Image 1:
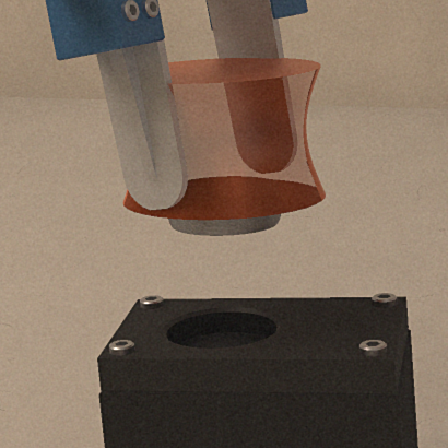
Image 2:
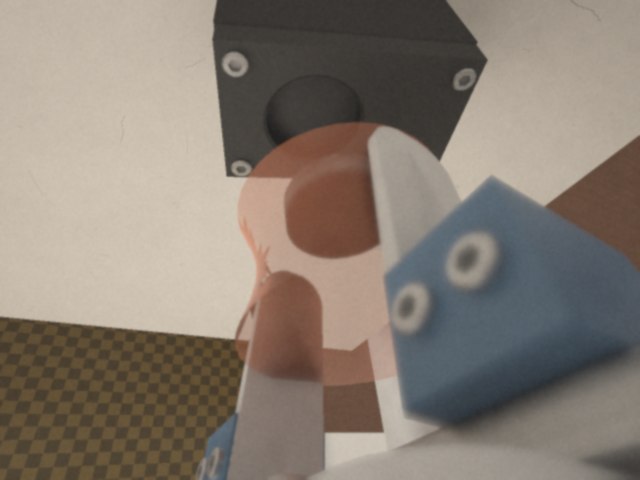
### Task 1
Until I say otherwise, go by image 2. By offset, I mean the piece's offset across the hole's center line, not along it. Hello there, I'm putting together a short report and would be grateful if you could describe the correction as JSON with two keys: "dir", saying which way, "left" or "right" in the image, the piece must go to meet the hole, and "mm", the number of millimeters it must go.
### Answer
{"dir": "left", "mm": 3.3}

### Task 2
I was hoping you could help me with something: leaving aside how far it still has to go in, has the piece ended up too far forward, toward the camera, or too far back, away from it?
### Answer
back

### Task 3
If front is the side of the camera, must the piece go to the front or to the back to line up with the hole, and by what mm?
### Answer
To the front, 3.1 mm.

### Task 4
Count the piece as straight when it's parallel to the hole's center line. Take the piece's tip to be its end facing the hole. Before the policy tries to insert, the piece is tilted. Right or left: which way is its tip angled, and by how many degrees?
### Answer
Left, 3 degrees

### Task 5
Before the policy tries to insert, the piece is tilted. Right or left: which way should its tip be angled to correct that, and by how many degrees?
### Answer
Right, 3 degrees

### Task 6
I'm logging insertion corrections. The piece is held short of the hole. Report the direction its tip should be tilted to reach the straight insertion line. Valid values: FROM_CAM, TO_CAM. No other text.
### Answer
TO_CAM

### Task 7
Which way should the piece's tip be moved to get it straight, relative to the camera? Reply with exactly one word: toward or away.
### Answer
toward
